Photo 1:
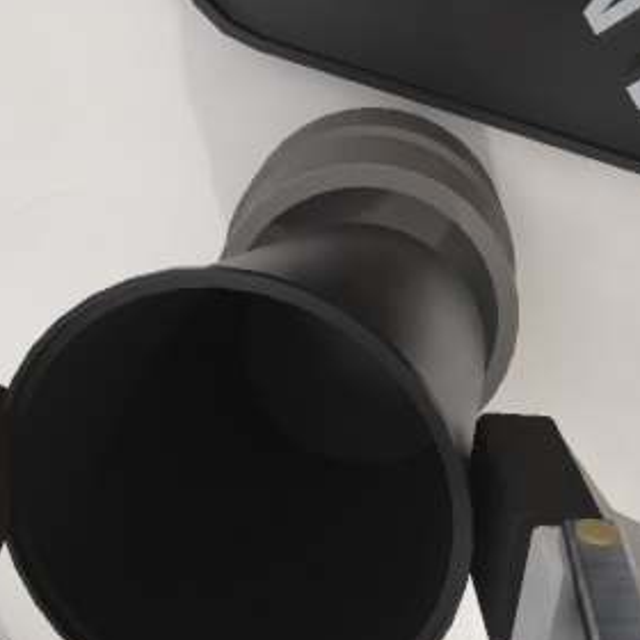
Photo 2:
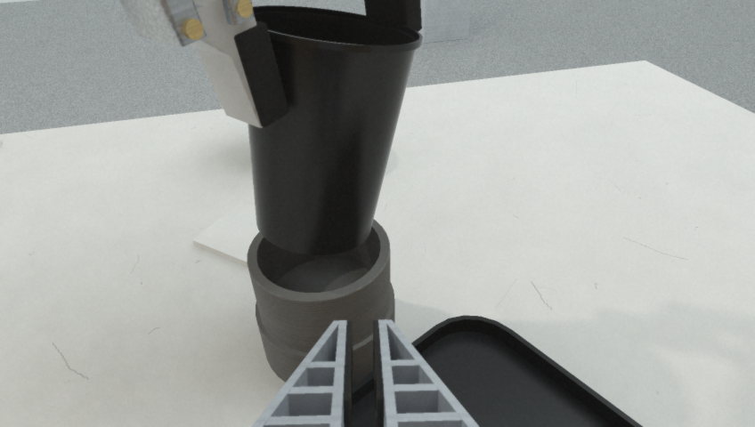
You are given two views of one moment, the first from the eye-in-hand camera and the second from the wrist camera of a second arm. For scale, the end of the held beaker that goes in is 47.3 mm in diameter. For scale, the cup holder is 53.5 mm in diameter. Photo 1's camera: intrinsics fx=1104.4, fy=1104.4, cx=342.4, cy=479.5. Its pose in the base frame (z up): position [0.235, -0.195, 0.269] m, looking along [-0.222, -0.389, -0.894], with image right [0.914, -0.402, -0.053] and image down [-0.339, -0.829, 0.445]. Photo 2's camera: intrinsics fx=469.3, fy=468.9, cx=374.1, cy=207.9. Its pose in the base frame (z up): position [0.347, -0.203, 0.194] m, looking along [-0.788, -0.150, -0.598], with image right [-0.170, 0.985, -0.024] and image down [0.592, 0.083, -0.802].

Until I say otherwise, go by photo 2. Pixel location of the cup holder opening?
(319, 247)
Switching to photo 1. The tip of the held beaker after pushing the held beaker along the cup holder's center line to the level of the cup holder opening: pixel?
(362, 326)
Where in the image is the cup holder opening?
(362, 323)
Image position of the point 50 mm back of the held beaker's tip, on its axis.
(285, 440)
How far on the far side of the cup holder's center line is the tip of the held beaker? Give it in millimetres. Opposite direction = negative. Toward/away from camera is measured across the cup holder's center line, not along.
1
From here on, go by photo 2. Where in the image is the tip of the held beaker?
(314, 221)
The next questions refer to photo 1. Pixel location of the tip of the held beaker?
(359, 350)
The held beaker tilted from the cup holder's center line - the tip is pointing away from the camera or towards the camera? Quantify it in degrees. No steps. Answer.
away, 3°
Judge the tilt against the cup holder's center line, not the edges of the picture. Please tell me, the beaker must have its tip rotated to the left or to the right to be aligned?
To the left.
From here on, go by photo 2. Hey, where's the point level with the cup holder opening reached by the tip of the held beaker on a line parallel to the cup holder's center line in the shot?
(317, 246)
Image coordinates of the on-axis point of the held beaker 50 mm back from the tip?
(324, 106)
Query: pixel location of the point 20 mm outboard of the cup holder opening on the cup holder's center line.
(314, 210)
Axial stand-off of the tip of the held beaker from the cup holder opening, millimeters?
14 mm
